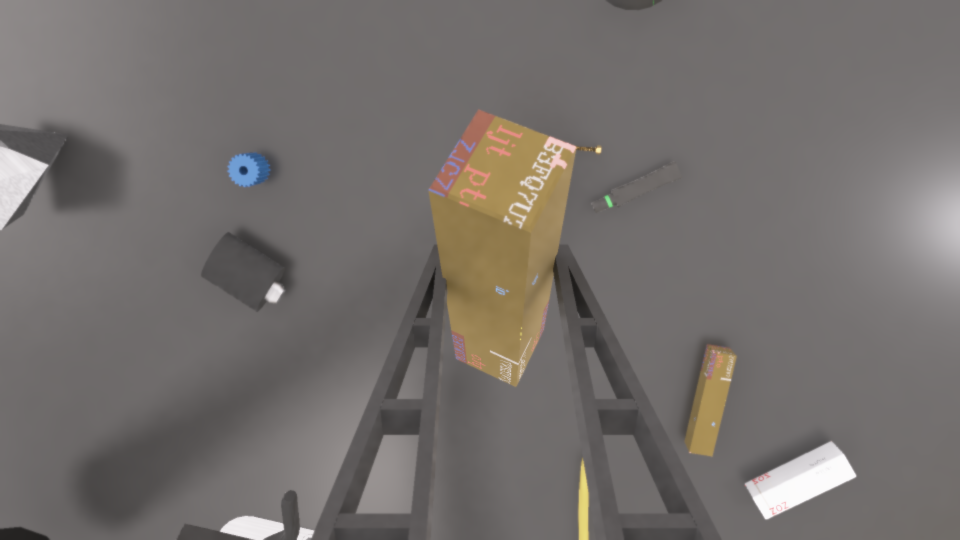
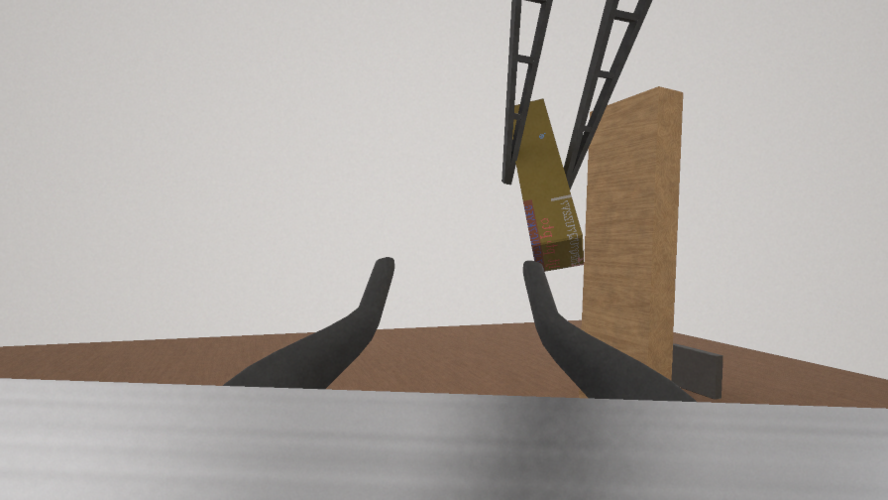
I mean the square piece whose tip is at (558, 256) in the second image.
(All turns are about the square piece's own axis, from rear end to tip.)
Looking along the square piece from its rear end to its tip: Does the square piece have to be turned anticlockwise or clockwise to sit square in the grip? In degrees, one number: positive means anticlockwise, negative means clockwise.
26
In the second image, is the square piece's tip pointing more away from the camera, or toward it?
toward
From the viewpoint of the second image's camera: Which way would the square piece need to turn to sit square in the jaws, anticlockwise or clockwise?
clockwise
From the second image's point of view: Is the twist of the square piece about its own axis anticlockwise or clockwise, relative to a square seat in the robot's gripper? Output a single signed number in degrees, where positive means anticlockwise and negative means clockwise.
26
